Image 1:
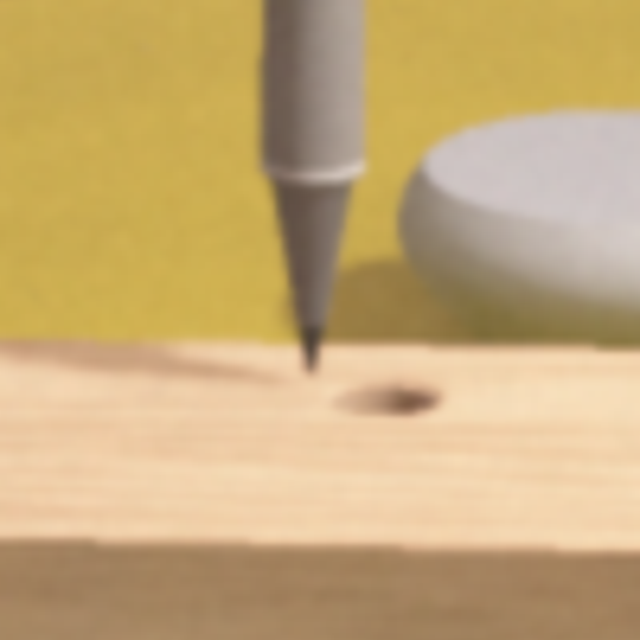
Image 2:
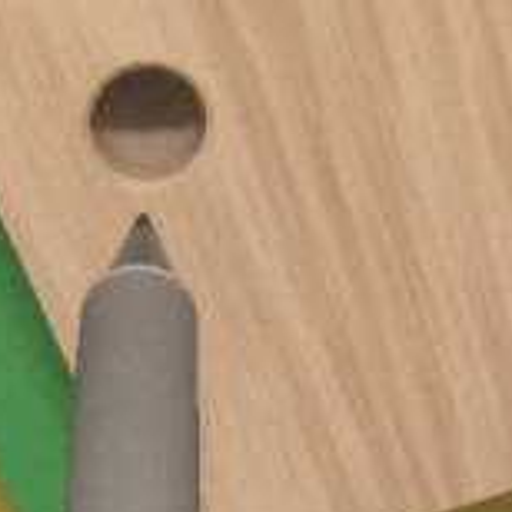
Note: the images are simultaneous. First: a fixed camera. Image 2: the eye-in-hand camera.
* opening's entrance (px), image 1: x=383, y=397
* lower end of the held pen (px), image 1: x=310, y=372
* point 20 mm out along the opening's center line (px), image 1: x=384, y=204
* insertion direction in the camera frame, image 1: [0.00, 0.96, 0.29]
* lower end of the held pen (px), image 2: x=143, y=217
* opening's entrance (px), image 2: x=148, y=128
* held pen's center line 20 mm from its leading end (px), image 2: x=139, y=313
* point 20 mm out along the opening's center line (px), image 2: x=149, y=217
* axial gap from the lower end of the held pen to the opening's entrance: 1 mm
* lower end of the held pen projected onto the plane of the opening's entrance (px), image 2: x=143, y=211
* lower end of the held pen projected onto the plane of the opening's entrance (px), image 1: x=310, y=384
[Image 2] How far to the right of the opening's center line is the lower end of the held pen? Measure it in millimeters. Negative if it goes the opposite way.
-1
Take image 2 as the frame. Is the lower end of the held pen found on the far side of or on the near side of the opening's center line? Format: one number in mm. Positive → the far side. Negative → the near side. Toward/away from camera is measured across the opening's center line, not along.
+8
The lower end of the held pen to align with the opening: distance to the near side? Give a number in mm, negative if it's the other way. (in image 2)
+8
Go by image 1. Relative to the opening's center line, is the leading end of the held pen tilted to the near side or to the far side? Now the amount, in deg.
1° to the near side
